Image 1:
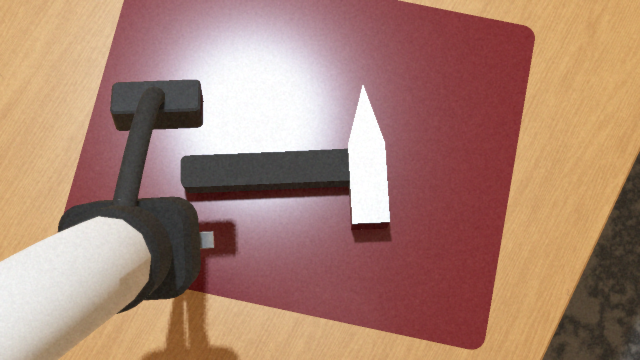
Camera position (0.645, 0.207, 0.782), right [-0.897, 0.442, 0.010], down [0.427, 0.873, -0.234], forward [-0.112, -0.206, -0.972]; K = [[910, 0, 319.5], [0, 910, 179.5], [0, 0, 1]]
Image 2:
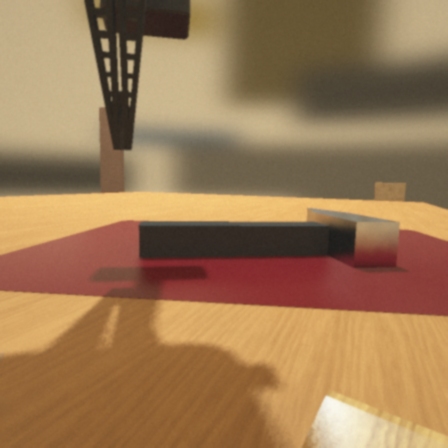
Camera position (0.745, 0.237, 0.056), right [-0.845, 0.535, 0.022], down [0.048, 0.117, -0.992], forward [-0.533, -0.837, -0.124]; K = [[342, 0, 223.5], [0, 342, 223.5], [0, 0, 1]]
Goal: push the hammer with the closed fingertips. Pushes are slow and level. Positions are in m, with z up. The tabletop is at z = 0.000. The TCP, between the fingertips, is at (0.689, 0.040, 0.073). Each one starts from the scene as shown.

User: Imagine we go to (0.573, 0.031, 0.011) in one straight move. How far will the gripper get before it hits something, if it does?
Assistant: About 0.106 m

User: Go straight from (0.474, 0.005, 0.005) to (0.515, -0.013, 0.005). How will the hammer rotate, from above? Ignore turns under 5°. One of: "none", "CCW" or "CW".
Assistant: CCW

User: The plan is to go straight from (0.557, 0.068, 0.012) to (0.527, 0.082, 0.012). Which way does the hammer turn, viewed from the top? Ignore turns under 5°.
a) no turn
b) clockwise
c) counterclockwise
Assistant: c
